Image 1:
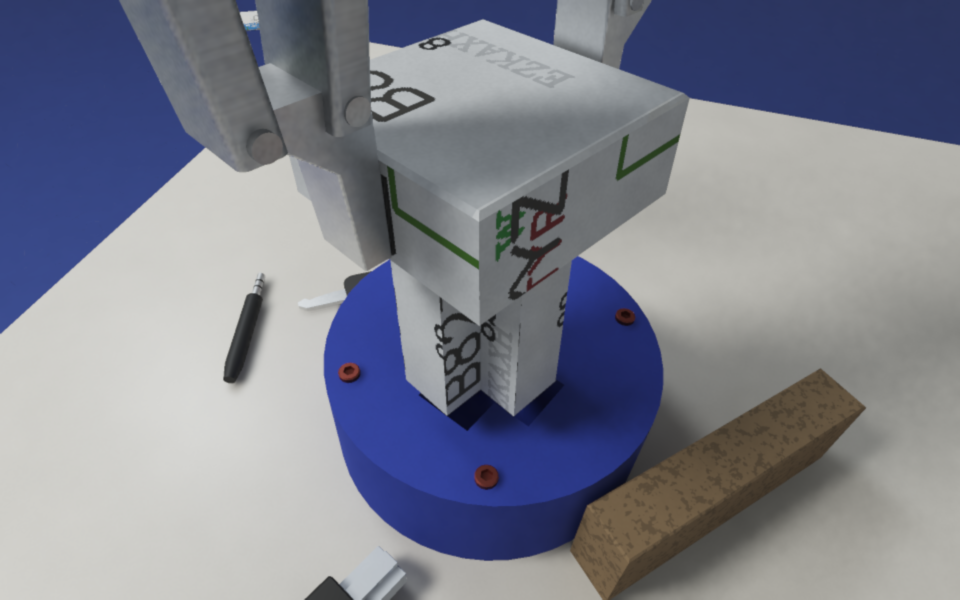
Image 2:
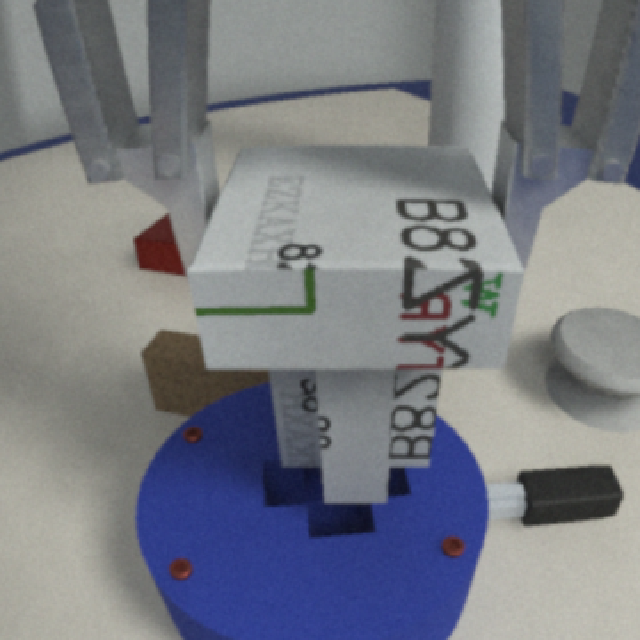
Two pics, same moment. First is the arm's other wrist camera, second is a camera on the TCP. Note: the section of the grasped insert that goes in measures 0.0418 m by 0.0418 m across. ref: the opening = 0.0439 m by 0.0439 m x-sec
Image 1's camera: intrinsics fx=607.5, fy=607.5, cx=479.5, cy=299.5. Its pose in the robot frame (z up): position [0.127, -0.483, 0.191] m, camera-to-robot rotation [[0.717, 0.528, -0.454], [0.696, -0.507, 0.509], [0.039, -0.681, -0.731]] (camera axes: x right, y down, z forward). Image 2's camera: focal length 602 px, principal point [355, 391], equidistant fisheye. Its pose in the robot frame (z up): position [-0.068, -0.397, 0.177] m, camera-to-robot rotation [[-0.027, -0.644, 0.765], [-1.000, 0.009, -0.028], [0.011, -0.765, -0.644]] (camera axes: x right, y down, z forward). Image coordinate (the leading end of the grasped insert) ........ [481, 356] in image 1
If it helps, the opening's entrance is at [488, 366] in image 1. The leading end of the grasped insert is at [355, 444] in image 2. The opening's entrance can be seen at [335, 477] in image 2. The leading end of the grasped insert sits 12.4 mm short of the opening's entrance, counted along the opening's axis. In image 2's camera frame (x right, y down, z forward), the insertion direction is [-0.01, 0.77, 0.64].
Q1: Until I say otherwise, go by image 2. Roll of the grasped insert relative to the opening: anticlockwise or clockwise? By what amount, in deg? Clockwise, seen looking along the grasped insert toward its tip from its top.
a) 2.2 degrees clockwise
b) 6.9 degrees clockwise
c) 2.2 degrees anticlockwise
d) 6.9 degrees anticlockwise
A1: b

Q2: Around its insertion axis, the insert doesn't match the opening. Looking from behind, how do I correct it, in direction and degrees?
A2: Counter-clockwise by 6.9°

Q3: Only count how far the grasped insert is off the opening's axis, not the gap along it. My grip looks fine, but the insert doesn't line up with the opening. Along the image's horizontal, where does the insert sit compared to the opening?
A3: To the right of it.

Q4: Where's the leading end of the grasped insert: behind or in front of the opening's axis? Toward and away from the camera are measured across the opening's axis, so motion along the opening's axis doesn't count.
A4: Behind

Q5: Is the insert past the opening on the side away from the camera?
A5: Yes

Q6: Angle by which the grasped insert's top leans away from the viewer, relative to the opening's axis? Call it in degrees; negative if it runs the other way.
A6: -3.8

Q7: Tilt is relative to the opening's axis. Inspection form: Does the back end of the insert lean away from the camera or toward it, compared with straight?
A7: The back end leans 3.8° toward the camera.
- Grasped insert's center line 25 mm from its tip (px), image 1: [481, 293]
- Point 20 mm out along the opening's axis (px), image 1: [492, 324]
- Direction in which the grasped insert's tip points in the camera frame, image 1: [0.00, 0.72, 0.69]
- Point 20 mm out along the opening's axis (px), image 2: [334, 430]
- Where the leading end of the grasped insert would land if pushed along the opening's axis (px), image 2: [355, 473]
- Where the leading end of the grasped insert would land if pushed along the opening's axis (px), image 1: [479, 381]

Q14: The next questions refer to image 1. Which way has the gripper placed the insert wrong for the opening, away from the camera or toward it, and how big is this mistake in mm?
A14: Toward the camera, 5.9 mm.

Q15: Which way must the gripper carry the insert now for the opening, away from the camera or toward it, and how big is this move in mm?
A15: Away from the camera, 5.9 mm.

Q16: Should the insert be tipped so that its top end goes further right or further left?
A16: right

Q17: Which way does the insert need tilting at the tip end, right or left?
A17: Left
